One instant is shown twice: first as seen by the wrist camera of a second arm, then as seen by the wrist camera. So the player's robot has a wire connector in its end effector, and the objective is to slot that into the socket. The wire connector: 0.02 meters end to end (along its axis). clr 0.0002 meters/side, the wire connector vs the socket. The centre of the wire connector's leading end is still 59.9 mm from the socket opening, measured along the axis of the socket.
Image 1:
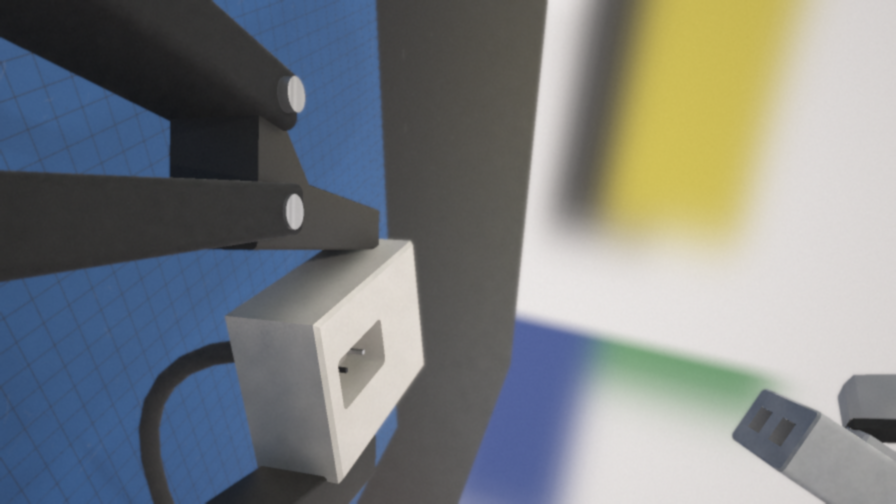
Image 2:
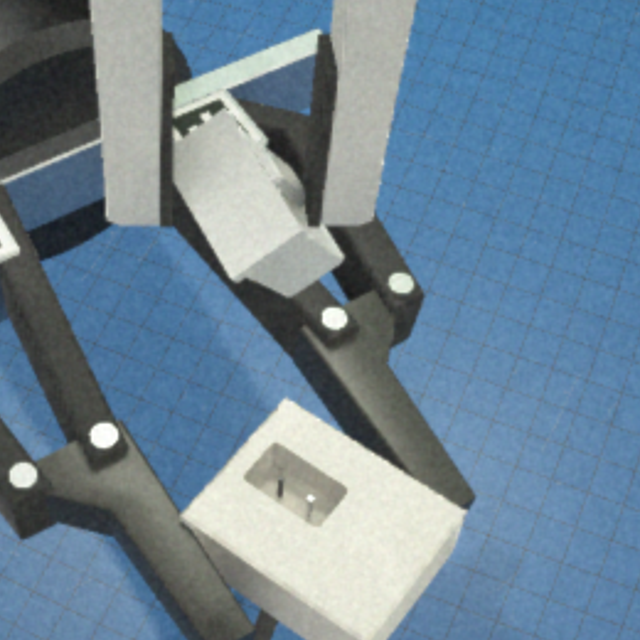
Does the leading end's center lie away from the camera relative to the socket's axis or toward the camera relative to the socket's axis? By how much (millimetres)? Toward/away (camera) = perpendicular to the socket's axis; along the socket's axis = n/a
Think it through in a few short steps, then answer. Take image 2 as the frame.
Image 2: leading end at (285, 229), socket at (295, 484)
Image 1: leading end at (770, 425), socket at (363, 362)
Let g be the gap along the axis, d the offset away from image 2's camera, and s the offset to the right in image 2
s ≈ -2.7 mm
In image 2 it looks 30.3 mm out along the axis: 0.47 g + 0.88 d + 0.01 s = 30.3
In image 1 it looks 52.2 mm out along the axis: 0.9 g - 0.41 d + 0.17 s = 52.2
Solving: g = 59.7 mm, d = 2.6 mm
Answer: away, 2.6 mm
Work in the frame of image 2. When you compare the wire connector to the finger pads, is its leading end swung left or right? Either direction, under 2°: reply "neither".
right
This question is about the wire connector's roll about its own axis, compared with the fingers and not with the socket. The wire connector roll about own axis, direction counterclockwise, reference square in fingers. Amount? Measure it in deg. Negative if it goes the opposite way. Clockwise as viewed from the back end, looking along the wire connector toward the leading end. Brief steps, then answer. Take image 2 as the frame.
Across its leading end, its midline runs from (257, 249) to (314, 209)
Square in the fingers, that would run from (252, 232) to (319, 226)
So it's rolled about 30° counterclockwise
Answer: 30
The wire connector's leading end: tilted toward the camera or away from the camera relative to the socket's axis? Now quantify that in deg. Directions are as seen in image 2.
away, 28°
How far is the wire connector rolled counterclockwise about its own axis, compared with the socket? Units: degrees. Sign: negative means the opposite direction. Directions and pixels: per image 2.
-27
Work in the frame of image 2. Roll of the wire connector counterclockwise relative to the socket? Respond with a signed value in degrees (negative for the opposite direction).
-27
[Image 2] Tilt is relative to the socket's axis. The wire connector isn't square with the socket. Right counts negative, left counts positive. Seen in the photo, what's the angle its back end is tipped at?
18°
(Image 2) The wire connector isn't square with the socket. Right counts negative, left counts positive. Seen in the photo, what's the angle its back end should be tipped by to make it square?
-18°
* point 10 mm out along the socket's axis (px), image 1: (419, 369)
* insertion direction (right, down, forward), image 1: [-0.94, -0.05, 0.33]
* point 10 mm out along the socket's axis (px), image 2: (297, 454)
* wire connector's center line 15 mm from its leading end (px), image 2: (243, 201)
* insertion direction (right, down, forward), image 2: [0.07, 0.64, 0.77]
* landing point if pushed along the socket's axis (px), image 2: (280, 468)
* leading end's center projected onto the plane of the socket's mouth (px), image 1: (352, 369)
